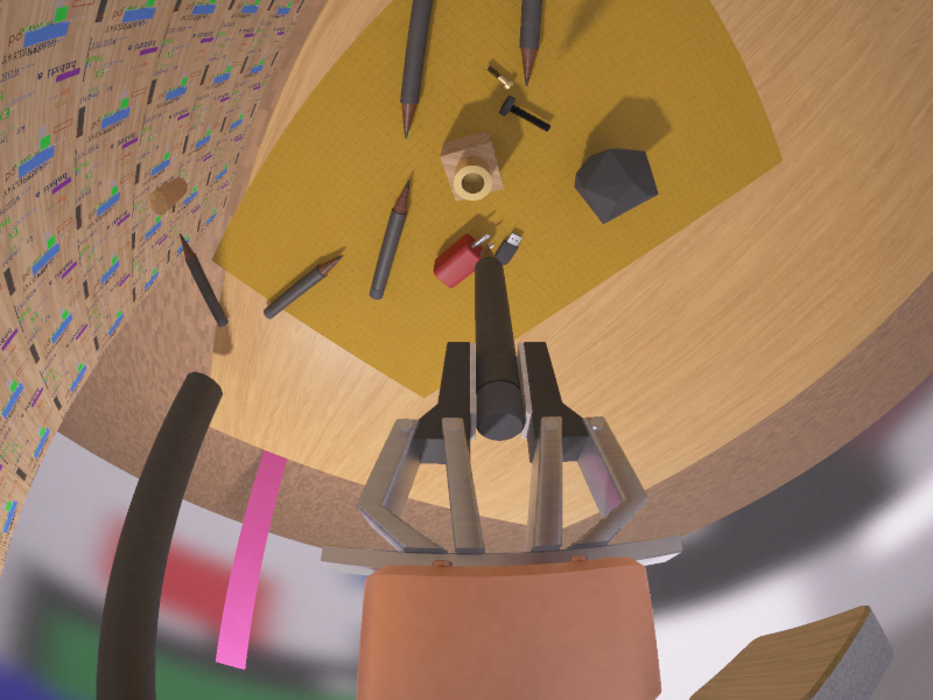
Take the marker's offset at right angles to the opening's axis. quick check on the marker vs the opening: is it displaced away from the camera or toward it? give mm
away from the camera, 17.7 mm
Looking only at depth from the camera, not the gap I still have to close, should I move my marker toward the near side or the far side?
Toward the near side.
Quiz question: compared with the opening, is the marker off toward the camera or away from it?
Away from it
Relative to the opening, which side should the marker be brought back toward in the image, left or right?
Left
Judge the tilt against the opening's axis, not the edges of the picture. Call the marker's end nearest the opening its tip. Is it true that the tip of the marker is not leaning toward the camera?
Yes
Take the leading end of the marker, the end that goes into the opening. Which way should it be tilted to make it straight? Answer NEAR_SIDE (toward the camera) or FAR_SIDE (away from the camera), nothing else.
NEAR_SIDE
